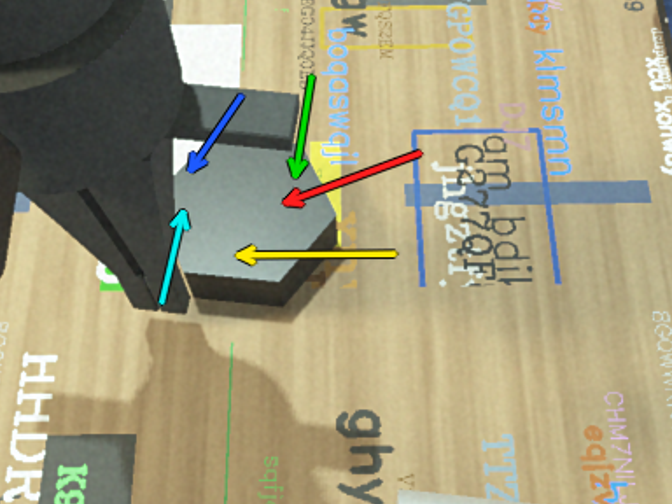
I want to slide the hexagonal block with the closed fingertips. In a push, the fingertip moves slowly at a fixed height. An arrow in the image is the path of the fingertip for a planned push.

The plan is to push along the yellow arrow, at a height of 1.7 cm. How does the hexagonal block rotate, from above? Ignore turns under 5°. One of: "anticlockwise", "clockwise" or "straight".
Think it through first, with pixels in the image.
The push goes from (394, 253) to (239, 255).
In the image, it goes mostly left.
The center of mass is at (247, 220). Projected to the push's height, it's at (246, 213).
The push's line passes below the center of mass.
Pushing left, below the center of mass, turns it clockwise.
Answer: clockwise
